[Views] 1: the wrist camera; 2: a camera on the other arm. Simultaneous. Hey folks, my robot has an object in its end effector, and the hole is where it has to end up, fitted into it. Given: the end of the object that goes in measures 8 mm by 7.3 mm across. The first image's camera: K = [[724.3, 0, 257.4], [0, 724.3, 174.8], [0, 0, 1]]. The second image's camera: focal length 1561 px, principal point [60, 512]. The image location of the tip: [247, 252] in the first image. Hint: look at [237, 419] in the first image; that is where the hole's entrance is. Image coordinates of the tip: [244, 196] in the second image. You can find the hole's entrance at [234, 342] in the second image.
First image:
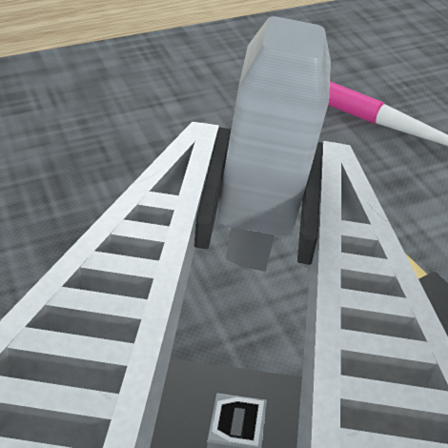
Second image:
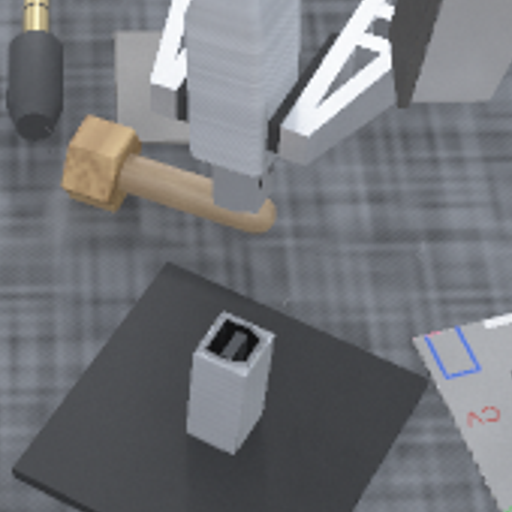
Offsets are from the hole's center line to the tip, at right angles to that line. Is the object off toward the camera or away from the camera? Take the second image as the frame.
toward the camera

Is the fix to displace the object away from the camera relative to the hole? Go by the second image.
Yes

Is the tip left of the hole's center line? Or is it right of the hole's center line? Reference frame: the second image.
left

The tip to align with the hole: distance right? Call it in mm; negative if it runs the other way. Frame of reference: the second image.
1.4

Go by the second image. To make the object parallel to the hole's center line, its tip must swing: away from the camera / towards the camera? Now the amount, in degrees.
2 degrees away

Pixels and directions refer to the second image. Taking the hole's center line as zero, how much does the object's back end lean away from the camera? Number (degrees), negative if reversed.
2

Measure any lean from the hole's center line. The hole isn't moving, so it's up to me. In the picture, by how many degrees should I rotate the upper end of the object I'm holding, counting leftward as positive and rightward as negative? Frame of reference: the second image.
-6°

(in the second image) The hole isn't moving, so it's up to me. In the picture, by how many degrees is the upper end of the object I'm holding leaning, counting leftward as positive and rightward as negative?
6°

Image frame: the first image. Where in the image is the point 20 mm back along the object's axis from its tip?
[265, 167]

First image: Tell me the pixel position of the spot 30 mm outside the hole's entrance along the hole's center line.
[244, 331]

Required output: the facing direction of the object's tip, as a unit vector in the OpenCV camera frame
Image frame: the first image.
[-0.16, 0.75, 0.64]

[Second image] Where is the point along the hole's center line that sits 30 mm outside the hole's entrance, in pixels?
[248, 235]

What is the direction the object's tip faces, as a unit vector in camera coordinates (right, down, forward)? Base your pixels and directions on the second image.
[0.11, 0.57, 0.82]

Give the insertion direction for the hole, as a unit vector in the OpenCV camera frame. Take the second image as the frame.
[0.02, 0.52, 0.85]

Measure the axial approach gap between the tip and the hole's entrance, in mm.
45.3

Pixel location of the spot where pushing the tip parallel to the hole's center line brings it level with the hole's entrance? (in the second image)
[224, 364]

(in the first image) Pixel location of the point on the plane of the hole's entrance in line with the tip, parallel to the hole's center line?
[237, 396]
